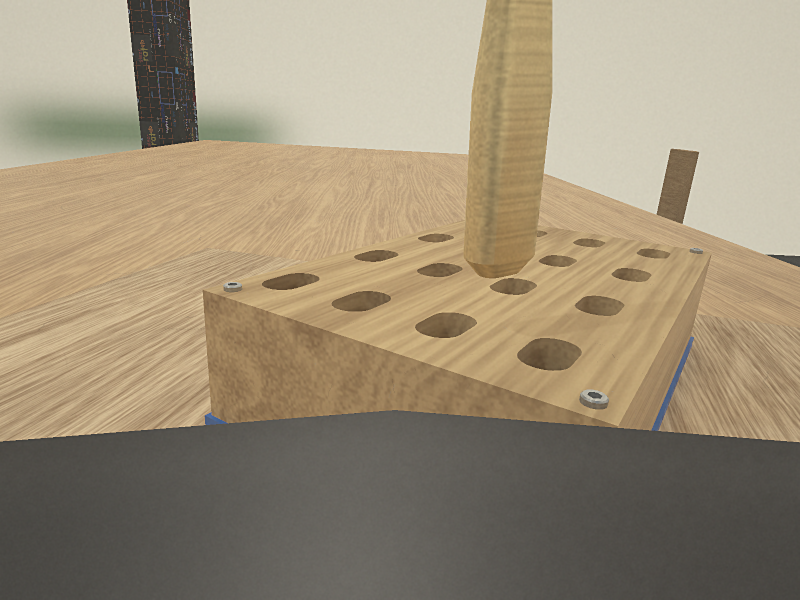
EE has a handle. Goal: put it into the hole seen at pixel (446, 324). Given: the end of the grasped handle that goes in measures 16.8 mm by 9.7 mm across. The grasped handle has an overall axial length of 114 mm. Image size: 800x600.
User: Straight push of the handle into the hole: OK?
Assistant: Not yet. Swing the handle's rear end 2° right and 5° away from the camera, pivoting on its leading end. Roll it 27° counterclockwise, as seen from its rear end. Move the handle 10 mm left and 5 mm away from the camera. Then slide it straight in.
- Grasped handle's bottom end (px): (498, 272)
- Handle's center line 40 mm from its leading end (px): (514, 73)
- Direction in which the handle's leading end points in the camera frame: [0.00, 0.91, 0.41]
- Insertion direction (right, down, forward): [-0.05, 0.94, 0.34]
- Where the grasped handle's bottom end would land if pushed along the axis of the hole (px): (490, 336)
